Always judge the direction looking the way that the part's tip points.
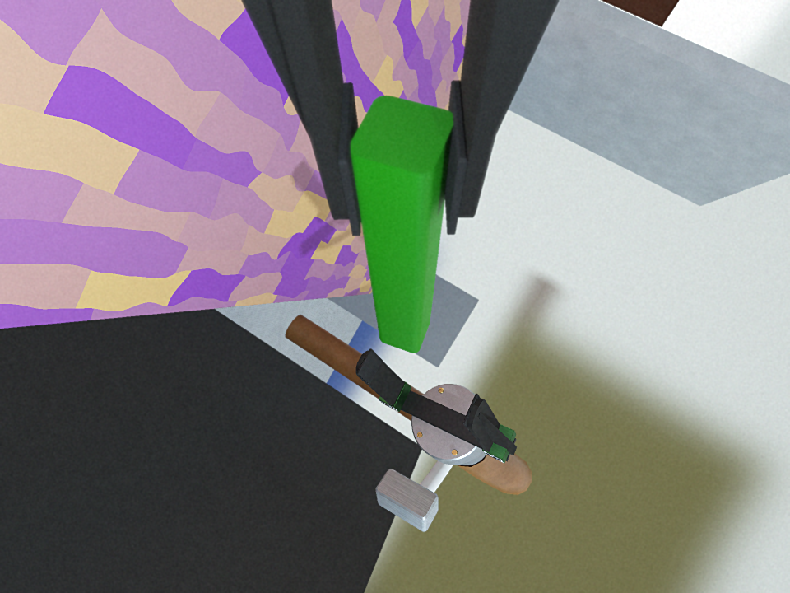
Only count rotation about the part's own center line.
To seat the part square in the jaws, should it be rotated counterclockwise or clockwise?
counterclockwise
